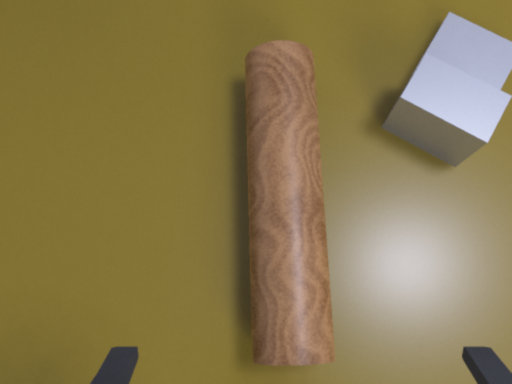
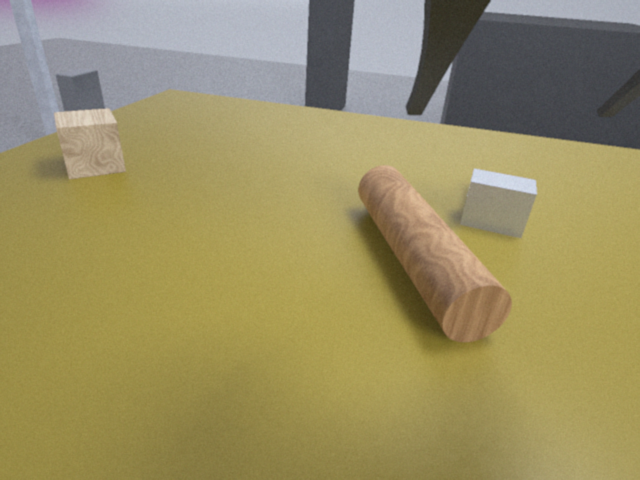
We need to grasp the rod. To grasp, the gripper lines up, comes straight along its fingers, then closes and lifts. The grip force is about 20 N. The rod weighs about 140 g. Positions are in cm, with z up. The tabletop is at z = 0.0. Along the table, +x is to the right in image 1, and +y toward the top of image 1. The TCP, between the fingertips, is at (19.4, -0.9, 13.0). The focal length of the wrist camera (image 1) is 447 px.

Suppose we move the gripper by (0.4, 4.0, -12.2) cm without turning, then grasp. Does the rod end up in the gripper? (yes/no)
yes

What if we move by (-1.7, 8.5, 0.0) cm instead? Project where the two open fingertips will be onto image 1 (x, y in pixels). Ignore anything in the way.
(106, 74) and (379, 72)

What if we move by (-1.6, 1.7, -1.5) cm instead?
(105, 292) and (386, 291)

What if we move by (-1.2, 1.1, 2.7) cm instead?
(57, 307) and (455, 307)

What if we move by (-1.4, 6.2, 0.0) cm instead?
(107, 141) and (393, 139)
